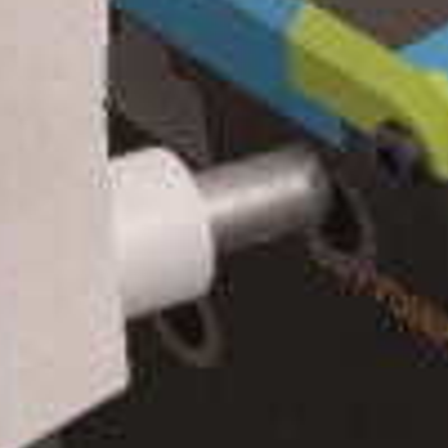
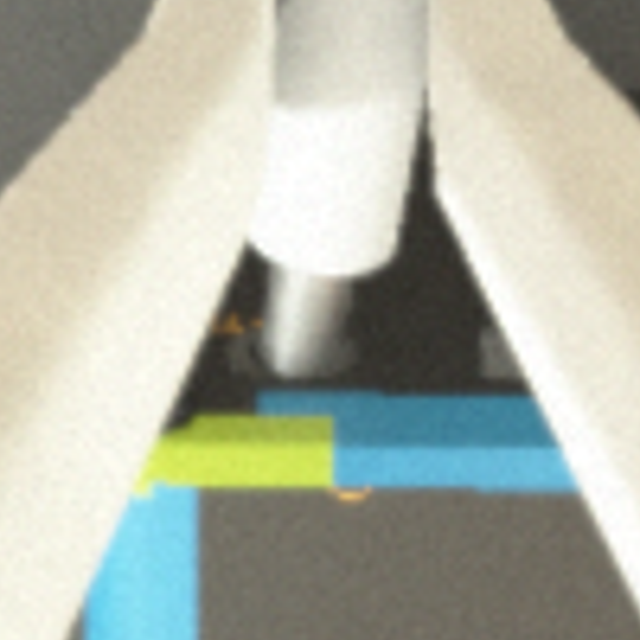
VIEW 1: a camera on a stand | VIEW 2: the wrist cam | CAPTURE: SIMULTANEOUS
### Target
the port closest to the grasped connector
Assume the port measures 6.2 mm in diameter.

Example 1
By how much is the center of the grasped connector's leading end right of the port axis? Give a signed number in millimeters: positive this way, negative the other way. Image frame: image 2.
0.4

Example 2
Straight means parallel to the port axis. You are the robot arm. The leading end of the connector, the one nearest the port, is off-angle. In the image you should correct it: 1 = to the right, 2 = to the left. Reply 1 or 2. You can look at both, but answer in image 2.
1

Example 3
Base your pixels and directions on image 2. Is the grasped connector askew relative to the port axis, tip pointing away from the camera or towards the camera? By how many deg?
9° away

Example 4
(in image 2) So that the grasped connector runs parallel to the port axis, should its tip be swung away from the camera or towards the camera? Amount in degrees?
9° towards

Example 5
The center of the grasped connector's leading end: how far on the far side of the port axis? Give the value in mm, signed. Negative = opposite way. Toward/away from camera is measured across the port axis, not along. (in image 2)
-2.7

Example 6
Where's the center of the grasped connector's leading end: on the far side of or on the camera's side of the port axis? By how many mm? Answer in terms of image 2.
2.7 mm to the camera's side
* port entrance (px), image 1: [332, 213]
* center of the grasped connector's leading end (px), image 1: [318, 181]
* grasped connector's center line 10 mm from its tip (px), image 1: [187, 219]
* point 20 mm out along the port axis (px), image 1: [96, 347]
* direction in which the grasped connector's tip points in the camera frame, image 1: [0.87, -0.24, 0.42]
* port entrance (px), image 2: [291, 352]
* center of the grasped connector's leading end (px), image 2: [297, 363]
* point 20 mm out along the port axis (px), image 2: [291, 87]
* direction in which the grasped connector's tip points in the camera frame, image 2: [-0.14, 0.91, 0.40]
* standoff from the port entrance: 0.5 mm
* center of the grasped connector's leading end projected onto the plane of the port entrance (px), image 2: [297, 370]
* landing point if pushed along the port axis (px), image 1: [324, 177]

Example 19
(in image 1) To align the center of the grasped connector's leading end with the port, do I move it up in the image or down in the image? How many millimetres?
2.3 mm down

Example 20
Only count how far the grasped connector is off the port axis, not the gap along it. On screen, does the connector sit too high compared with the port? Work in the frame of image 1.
Yes
